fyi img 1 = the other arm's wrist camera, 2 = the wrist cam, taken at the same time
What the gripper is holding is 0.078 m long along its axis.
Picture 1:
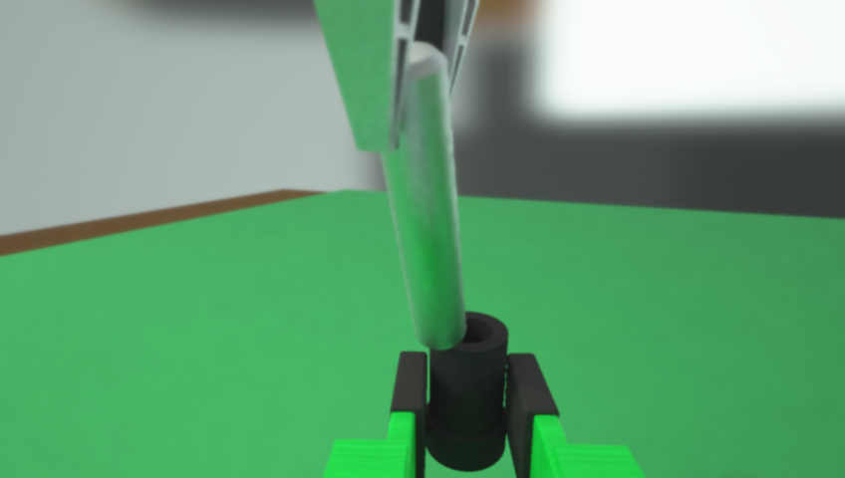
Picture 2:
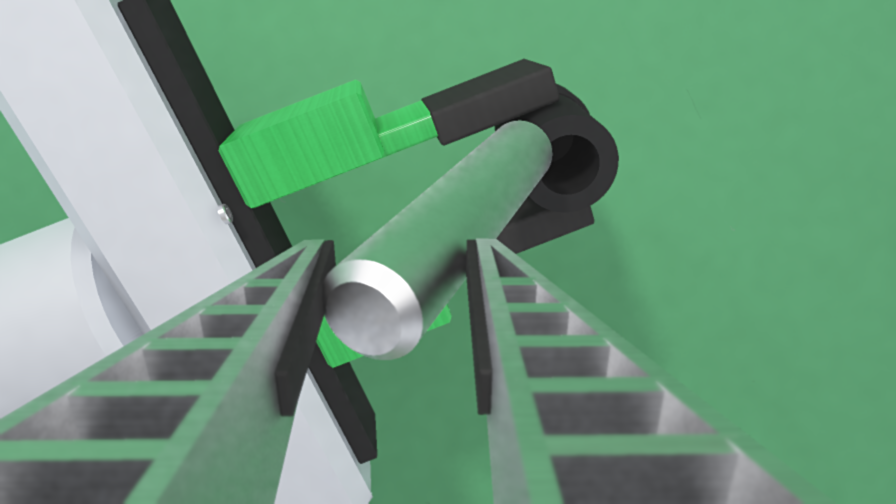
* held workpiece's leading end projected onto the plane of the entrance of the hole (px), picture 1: [440, 346]

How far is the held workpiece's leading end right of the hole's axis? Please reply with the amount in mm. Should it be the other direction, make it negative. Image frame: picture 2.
-11.9
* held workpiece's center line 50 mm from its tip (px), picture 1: [421, 187]

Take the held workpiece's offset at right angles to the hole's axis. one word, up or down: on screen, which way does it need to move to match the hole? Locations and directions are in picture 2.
down

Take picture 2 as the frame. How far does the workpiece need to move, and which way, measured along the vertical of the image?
4.9 mm toward the bottom

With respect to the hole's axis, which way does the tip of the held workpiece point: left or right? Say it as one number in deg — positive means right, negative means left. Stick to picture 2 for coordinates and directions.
23

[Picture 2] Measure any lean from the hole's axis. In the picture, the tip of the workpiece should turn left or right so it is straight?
left

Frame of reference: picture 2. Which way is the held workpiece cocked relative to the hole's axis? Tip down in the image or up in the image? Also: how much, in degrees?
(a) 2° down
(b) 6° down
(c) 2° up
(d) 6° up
c

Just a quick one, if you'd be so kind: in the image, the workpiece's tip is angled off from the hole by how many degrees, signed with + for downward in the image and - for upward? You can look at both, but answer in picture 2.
-2°
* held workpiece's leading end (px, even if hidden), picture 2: [522, 150]
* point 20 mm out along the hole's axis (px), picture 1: [471, 269]
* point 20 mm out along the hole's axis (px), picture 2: [589, 191]
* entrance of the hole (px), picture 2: [568, 165]
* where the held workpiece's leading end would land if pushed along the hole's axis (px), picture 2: [519, 145]
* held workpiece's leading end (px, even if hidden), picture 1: [440, 332]
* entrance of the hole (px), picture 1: [468, 329]
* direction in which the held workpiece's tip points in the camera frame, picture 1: [0.11, 0.74, 0.66]
